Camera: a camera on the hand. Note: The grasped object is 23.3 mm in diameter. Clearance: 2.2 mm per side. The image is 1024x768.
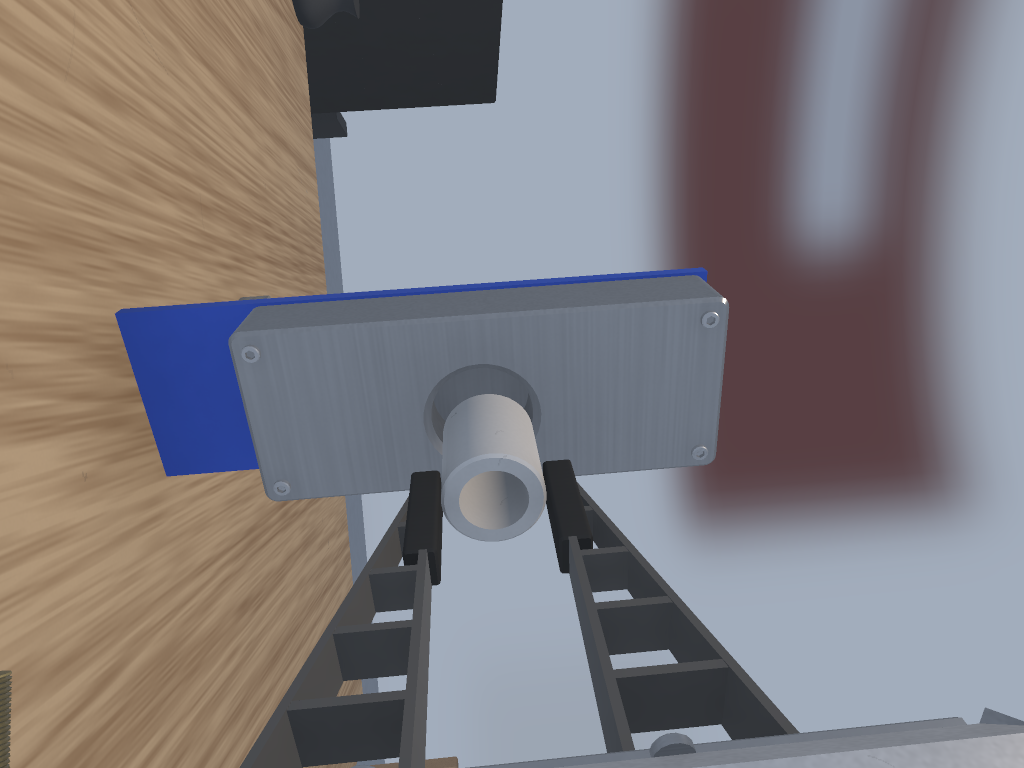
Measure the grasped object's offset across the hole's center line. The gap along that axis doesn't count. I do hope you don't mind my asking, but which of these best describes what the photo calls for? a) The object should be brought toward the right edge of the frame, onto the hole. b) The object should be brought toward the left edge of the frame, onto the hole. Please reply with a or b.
b
